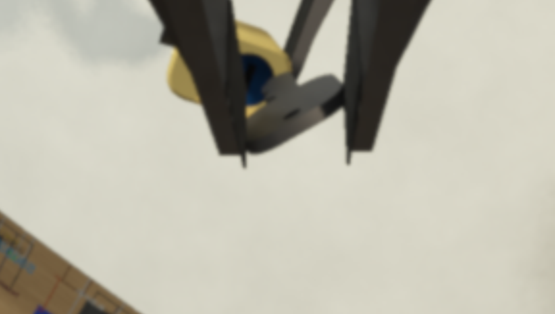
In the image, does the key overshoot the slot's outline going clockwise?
Yes.

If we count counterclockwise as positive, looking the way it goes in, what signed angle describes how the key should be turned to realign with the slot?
40.3°

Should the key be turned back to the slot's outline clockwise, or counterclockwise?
counterclockwise

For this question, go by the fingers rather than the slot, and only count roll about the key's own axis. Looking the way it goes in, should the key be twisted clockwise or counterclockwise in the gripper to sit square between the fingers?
It should be twisted clockwise in the gripper.

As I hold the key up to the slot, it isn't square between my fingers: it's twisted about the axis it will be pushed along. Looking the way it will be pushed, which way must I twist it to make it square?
Clockwise

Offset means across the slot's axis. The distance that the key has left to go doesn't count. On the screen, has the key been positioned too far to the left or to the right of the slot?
It has been positioned too far to the right.

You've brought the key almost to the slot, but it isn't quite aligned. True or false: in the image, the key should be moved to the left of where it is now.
True

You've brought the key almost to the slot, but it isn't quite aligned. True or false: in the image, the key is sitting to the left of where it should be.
False
